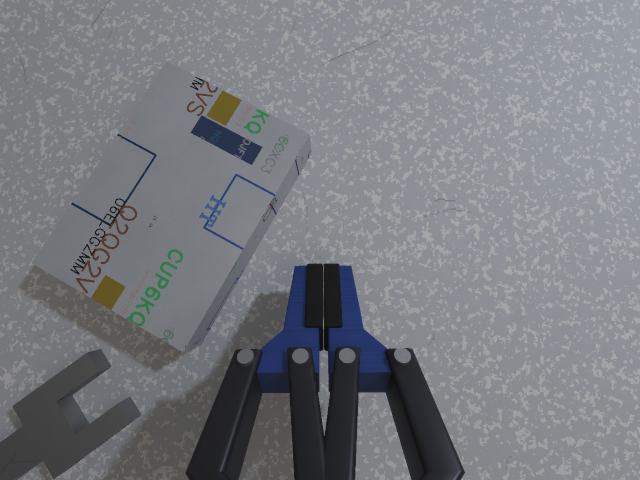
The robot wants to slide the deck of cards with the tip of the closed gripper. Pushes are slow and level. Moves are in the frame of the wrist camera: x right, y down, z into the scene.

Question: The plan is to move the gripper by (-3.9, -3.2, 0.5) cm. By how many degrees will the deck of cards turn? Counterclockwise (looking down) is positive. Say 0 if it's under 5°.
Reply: 15
